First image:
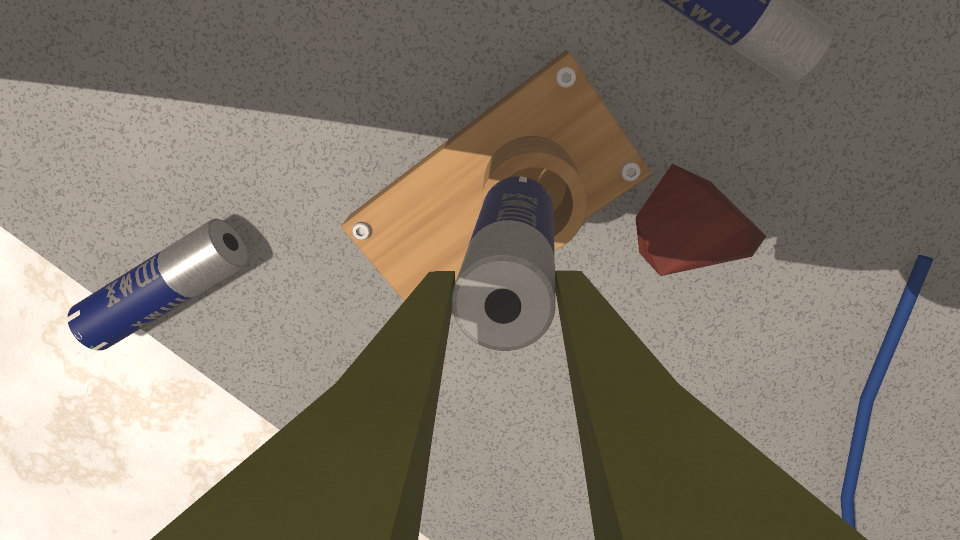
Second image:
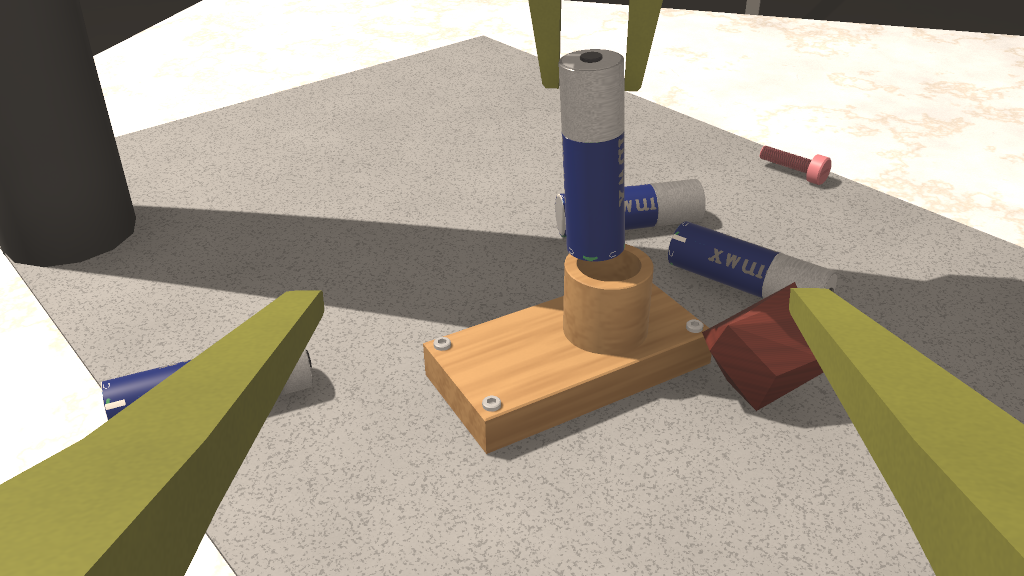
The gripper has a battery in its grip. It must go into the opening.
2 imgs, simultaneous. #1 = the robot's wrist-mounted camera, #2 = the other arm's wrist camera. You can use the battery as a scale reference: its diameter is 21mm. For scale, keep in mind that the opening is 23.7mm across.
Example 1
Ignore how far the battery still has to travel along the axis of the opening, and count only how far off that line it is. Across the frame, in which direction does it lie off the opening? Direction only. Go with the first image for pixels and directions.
left
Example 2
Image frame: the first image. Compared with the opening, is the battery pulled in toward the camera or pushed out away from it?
Pulled in
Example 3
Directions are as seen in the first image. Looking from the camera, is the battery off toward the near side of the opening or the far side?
Near side
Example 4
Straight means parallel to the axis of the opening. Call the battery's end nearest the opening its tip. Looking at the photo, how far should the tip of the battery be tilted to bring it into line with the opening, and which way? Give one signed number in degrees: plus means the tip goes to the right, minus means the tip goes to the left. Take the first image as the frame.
-3°
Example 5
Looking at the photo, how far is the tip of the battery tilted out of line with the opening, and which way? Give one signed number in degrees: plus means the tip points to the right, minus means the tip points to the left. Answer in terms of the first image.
3°
